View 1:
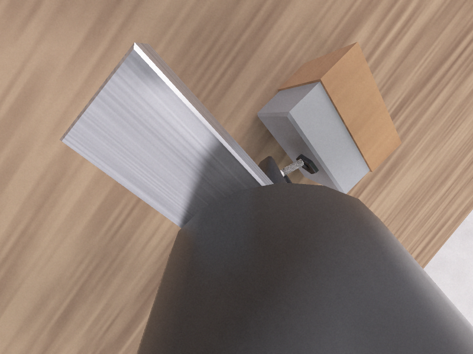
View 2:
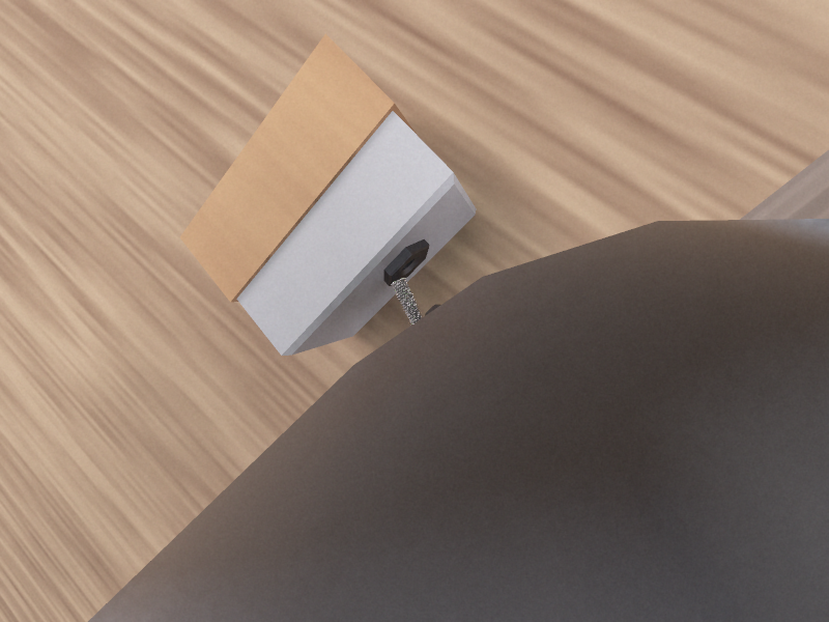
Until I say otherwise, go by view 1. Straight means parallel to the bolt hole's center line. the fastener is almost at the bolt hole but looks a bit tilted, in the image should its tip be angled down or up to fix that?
its tip should be angled up.
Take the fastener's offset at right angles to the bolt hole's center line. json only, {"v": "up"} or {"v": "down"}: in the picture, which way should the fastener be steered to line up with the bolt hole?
{"v": "down"}
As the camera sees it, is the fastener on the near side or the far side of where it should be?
the near side
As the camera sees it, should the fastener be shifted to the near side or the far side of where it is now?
the far side
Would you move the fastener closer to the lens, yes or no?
No
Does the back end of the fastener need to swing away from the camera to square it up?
Yes
